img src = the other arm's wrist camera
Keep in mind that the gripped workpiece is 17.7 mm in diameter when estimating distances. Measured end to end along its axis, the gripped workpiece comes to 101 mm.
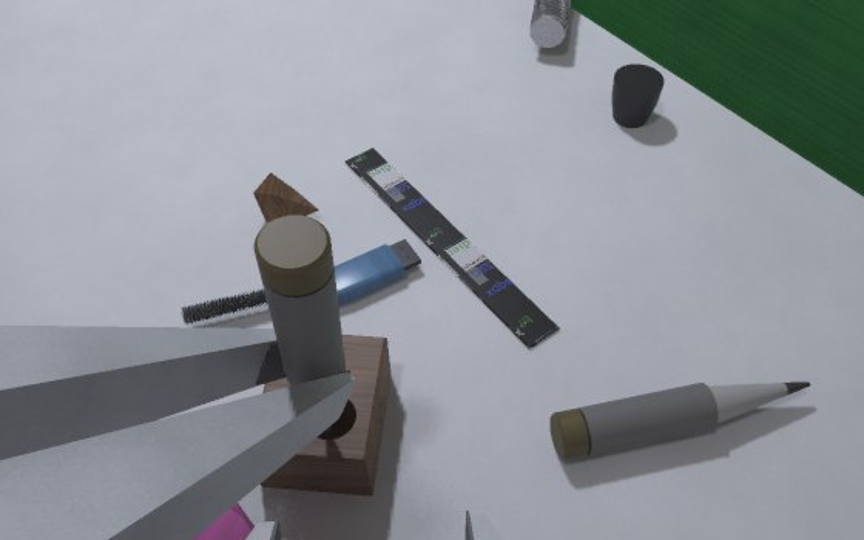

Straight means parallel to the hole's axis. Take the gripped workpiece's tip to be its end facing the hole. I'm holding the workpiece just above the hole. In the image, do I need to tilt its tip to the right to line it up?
Yes
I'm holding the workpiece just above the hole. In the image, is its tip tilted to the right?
No
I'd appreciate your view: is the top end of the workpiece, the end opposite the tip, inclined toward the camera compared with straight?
Yes
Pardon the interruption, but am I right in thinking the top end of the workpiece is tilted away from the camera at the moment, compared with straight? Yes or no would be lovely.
No
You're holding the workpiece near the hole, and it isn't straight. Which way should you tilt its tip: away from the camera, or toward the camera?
toward
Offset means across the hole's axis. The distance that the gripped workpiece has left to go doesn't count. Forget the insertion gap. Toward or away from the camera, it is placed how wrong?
Too much toward the camera
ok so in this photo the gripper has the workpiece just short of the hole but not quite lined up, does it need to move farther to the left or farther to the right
farther to the right
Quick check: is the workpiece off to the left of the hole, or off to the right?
It's off to the left.
